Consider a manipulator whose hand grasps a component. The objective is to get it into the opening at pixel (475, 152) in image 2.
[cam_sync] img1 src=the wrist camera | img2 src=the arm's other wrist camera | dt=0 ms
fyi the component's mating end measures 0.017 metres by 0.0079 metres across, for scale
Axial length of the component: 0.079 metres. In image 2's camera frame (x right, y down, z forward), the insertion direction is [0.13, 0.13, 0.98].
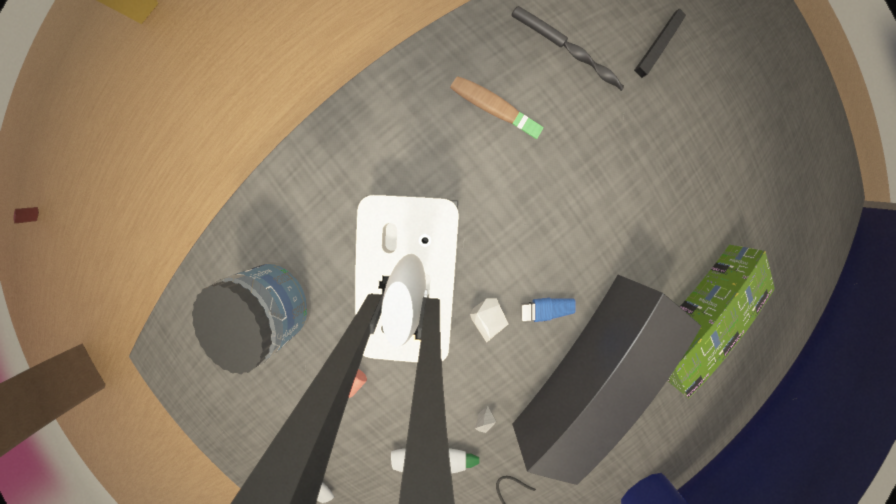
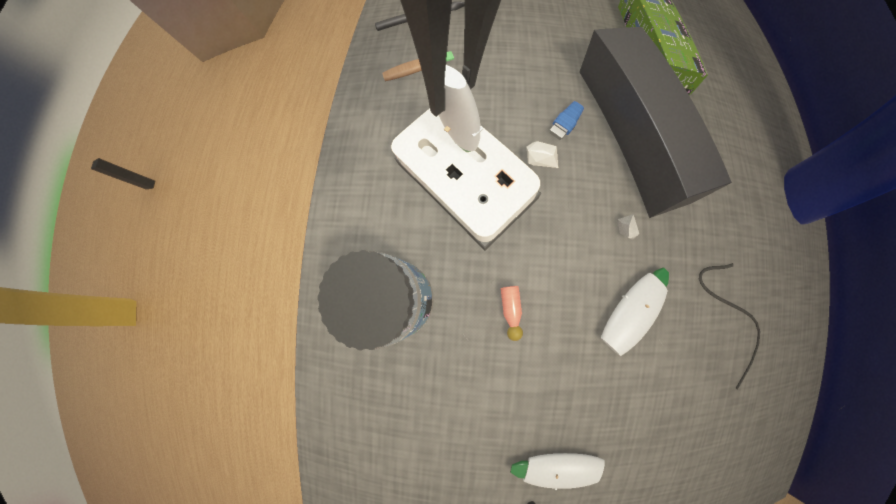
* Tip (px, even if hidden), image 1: (415, 277)
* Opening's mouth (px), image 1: (422, 287)
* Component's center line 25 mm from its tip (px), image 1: (411, 285)
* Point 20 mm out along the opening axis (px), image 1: (420, 296)
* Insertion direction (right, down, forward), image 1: [-0.01, -0.14, 0.99]
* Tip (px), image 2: (464, 148)
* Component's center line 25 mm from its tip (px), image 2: (460, 130)
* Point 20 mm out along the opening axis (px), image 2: (474, 139)
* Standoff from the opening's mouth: 2.9 mm
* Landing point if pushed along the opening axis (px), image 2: (465, 150)
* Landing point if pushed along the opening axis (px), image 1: (416, 276)
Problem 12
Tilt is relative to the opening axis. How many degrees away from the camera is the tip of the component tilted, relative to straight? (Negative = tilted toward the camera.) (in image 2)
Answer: -2°
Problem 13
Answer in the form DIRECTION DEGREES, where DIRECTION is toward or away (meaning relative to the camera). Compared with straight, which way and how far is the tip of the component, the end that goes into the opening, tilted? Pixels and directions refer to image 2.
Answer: toward 2
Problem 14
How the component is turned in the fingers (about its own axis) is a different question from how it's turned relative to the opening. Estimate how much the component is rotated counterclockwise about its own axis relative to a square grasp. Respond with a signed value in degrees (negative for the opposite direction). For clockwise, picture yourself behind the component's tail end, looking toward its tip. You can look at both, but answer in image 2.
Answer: 0
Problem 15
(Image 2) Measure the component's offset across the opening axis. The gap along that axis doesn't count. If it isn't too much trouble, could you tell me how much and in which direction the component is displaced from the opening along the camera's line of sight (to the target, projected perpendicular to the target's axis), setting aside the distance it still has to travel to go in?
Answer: 2.8 mm away from the camera
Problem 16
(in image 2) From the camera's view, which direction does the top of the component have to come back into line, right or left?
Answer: Right
